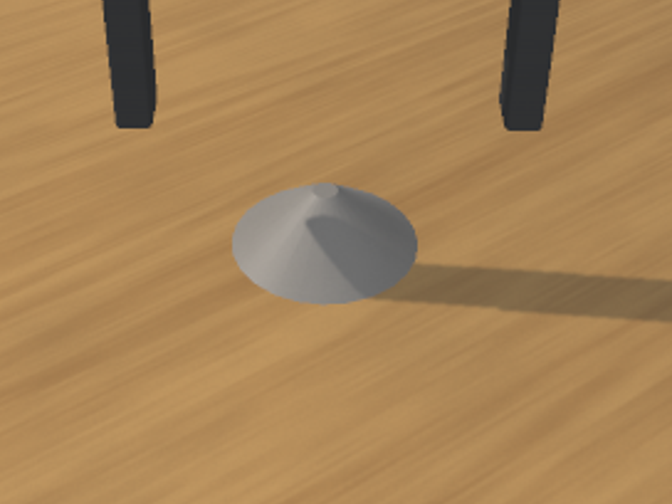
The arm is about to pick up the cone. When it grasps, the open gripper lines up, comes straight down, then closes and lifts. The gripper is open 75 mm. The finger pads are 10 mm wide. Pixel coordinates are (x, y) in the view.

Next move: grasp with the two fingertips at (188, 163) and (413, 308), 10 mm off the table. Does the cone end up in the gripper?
No
